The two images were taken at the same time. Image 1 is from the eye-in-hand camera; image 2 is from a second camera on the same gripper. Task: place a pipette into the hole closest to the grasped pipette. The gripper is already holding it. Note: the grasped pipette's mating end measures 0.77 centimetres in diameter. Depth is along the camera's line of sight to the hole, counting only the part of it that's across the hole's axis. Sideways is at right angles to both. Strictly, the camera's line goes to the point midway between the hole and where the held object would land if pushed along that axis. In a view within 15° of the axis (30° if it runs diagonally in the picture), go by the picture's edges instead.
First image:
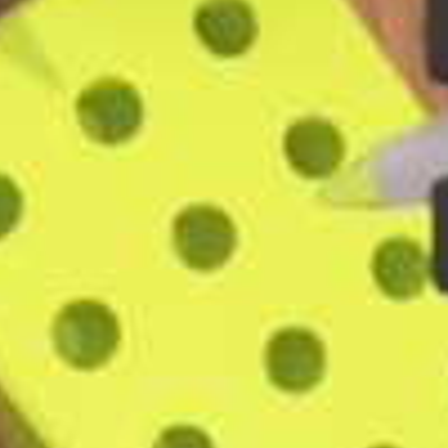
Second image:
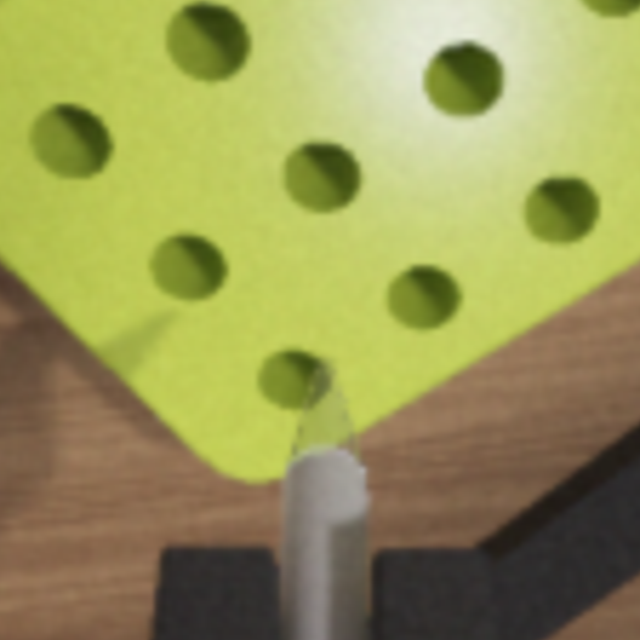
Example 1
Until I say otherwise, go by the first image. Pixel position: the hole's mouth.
(203, 236)
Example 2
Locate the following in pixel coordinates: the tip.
(319, 200)
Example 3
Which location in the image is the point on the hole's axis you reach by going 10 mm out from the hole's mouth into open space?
(232, 226)
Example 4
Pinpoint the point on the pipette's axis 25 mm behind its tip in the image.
(431, 162)
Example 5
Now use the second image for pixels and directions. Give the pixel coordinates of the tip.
(325, 361)
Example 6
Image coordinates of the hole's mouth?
(322, 177)
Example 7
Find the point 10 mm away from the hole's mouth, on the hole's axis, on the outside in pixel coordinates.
(321, 223)
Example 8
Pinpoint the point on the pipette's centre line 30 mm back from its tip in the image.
(324, 554)
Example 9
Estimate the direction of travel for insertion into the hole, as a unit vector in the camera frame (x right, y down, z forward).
[-0.06, -0.70, 0.72]
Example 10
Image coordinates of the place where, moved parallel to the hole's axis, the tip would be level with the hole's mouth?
(326, 180)
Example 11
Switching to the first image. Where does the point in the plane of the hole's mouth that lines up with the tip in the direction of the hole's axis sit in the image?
(201, 240)
